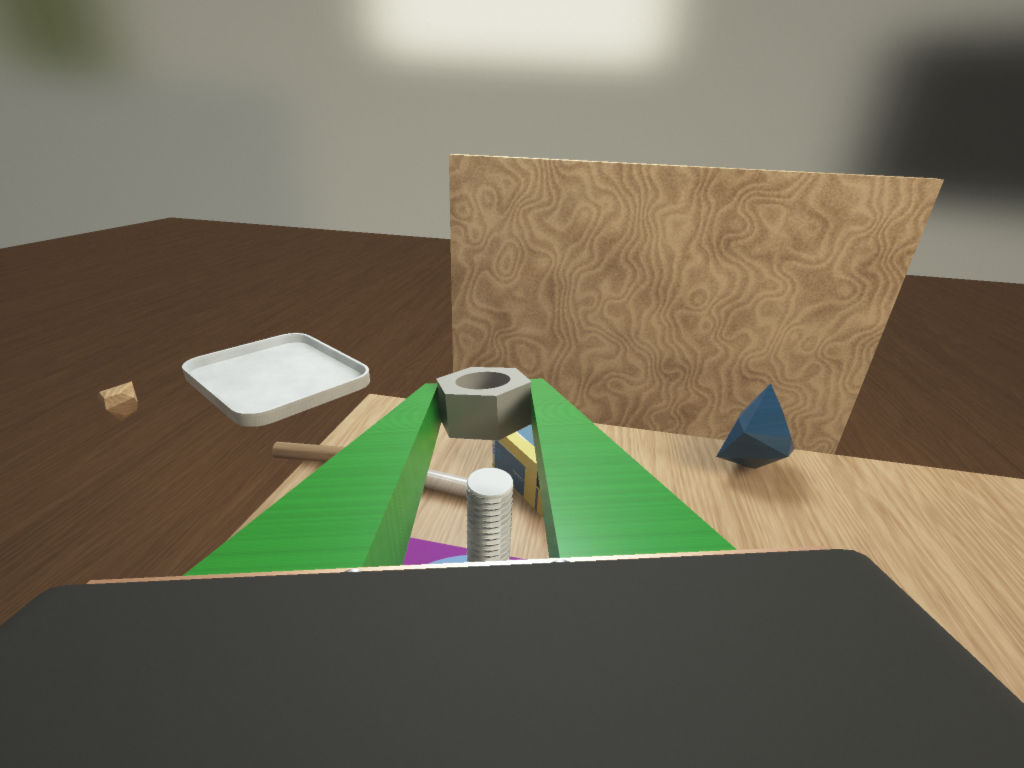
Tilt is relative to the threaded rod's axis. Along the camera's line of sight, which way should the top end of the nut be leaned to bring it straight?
Toward the camera

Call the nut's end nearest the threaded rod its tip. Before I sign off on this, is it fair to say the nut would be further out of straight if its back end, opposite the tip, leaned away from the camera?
Yes

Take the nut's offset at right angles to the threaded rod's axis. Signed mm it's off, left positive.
2 mm

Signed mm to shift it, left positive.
-2 mm

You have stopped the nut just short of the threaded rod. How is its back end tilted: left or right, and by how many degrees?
Left, 4.1°

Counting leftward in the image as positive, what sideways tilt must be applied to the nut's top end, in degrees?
-4.1°
